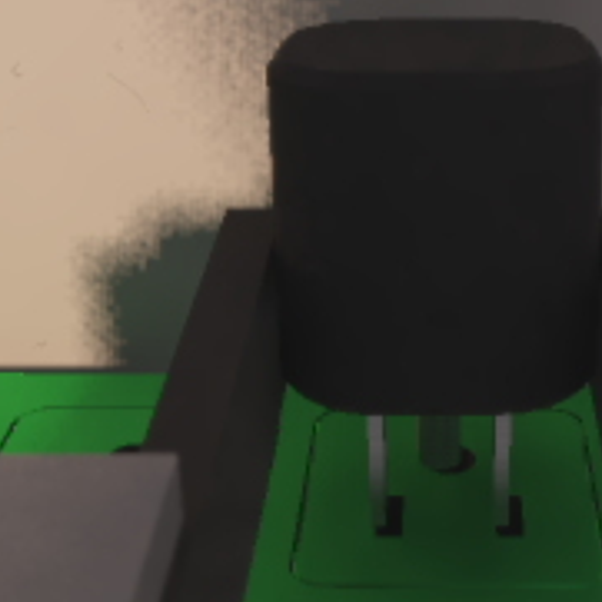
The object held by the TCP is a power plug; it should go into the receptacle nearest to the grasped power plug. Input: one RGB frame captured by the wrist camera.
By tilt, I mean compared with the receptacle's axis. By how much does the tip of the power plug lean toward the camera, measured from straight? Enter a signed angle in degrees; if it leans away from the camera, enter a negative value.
5°
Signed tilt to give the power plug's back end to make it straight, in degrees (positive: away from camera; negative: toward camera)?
-5°
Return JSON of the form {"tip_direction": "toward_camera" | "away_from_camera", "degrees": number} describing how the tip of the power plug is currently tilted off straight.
{"tip_direction": "toward_camera", "degrees": 5}
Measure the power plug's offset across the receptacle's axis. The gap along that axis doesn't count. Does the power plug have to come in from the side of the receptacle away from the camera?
No
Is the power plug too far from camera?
No
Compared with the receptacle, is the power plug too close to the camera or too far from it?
Too close
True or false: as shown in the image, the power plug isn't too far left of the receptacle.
False
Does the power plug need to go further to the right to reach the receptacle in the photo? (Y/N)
Y
